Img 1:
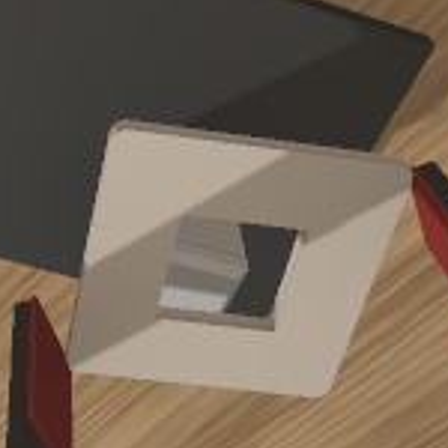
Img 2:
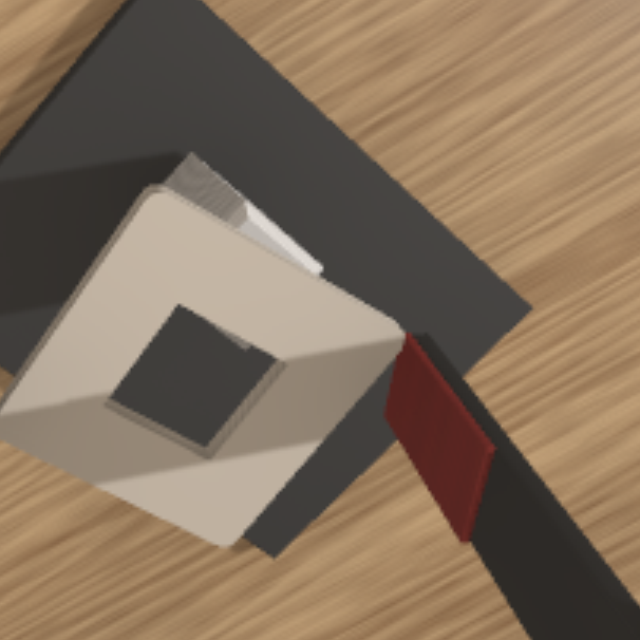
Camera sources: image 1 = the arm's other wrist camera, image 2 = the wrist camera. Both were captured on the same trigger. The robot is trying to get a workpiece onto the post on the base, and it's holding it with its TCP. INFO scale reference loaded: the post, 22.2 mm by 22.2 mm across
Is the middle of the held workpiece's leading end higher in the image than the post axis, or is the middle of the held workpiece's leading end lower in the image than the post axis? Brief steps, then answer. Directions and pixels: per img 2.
Leading end at (190, 373), post at (248, 281)
Gap along the axis ≈ 9.2 mm
Pushed straight on, it lands at (177, 352)
Its miss has a component of 68.0 px toward the bottom of the picture
Scale that way ≈ 4.77 px/mm
Offset = 68.0 / 4.77 = 14.3 mm
Final answer: Lower

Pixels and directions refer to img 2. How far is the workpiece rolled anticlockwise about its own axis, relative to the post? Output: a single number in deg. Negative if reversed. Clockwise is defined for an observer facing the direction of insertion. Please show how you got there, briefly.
Across its leading end, its midline runs from (108, 480) to (282, 254)
Matched to the post, that would run from (90, 469) to (300, 267)
So it's rolled about 9° anticlockwise
Final answer: +9

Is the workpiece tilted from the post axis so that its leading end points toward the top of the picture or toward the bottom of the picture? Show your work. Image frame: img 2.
Leading end at (190, 373)
10 mm back along its center line: (201, 402)
If it were straight, that would be at (205, 399)
The difference has a component of 3.1 px toward the bottom of the picture
At about 5.03 px/mm, that's 3.1 / 5.03 = 0.6 mm
Its rear end leans asin(0.6 / 10) = 3° that way, so its leading end points toward the top of the picture
Final answer: Up

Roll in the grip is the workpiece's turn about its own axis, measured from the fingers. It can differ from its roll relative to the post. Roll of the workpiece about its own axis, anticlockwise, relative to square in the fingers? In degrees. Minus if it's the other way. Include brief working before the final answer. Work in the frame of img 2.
Across its leading end, its midline runs from (108, 480) to (282, 254)
Square in the fingers, that would run from (179, 495) to (202, 234)
So it's rolled about 31° clockwise
Final answer: -31

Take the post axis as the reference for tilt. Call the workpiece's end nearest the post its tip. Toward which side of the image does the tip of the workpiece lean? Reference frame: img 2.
Right

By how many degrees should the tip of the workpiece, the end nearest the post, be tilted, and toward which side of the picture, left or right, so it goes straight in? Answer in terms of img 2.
4° to the left
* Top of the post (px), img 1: (181, 299)
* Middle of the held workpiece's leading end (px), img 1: (226, 263)
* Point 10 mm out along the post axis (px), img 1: (185, 331)
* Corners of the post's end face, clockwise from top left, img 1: (157, 257), (237, 279), (203, 338), (127, 318)
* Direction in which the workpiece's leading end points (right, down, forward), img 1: [-0.02, -0.49, 0.87]
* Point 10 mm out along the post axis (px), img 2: (266, 301)
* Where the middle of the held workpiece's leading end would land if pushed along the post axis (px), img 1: (220, 234)

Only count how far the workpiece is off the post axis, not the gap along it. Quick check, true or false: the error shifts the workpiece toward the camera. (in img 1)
True

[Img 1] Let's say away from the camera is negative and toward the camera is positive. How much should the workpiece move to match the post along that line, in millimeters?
-16.3 mm
